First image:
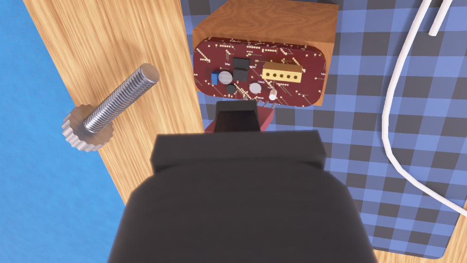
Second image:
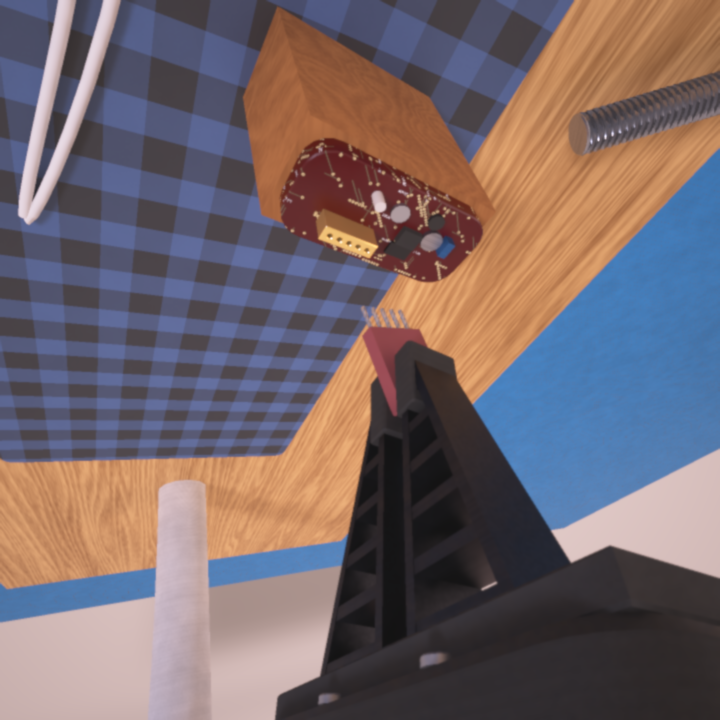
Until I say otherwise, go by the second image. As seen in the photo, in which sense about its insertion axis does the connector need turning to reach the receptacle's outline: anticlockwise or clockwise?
clockwise

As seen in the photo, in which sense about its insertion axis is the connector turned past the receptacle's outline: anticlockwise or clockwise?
anticlockwise

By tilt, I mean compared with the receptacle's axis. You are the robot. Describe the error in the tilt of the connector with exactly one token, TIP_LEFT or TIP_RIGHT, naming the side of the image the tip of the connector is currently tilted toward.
TIP_LEFT

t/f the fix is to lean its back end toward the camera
true

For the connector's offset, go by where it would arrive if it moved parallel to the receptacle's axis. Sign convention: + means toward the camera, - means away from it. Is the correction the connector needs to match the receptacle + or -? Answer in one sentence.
The correction is +.

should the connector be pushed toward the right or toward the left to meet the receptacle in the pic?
toward the left

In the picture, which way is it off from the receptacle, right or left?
right
